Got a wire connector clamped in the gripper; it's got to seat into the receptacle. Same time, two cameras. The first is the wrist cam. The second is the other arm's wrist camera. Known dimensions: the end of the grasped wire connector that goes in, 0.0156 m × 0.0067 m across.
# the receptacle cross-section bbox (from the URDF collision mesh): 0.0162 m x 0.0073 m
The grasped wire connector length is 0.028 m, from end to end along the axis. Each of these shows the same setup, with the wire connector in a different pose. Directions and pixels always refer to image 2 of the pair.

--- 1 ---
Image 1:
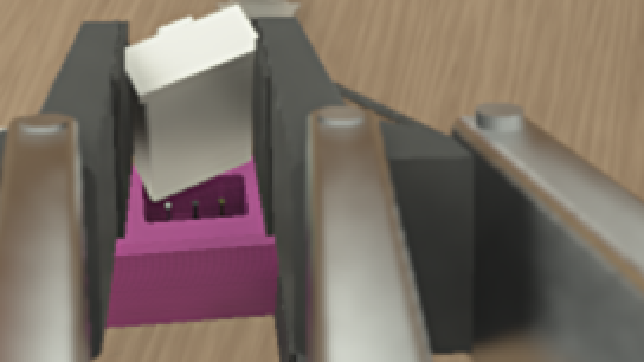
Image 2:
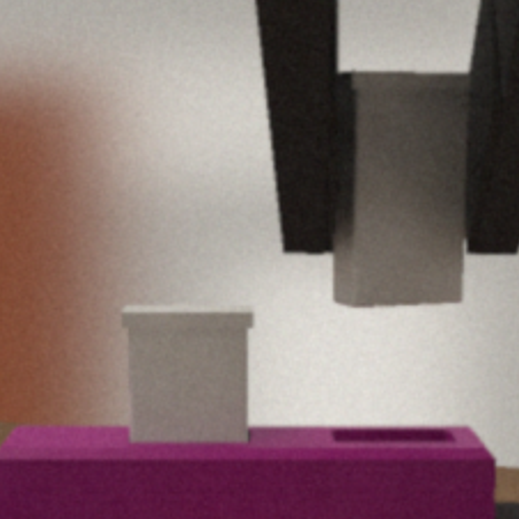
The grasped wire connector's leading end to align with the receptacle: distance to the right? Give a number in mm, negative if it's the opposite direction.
0

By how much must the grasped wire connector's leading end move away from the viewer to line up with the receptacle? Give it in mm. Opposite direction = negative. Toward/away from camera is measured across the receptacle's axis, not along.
4

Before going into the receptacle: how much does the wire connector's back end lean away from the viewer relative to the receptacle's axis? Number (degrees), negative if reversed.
0

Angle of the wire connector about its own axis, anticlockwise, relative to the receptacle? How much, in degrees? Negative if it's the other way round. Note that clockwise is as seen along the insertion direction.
21
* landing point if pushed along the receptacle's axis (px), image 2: (394, 443)

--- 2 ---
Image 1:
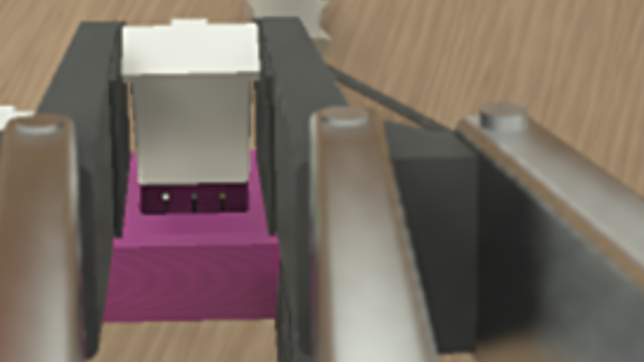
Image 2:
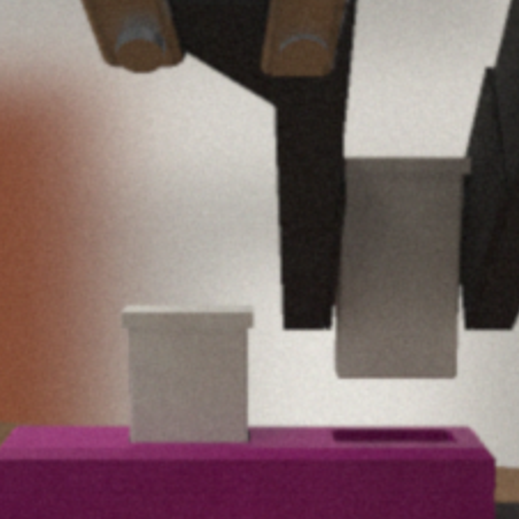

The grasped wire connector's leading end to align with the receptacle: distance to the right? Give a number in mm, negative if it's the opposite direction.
0

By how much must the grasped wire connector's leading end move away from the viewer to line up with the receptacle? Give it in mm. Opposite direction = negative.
0

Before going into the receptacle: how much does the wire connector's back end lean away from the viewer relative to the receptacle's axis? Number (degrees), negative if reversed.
0

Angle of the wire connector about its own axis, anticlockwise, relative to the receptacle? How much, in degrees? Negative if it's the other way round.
0
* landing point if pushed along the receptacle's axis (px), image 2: (393, 436)
